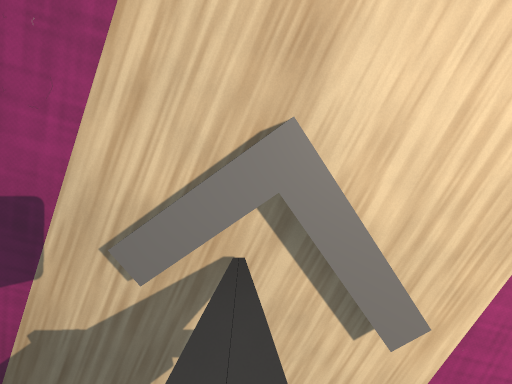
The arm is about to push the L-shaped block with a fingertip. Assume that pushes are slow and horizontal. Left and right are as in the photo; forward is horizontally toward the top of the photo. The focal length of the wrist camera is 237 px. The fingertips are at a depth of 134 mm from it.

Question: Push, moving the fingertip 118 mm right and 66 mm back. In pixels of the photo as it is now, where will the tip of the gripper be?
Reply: [429, 359]

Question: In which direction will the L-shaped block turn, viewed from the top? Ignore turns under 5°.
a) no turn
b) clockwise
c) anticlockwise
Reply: a
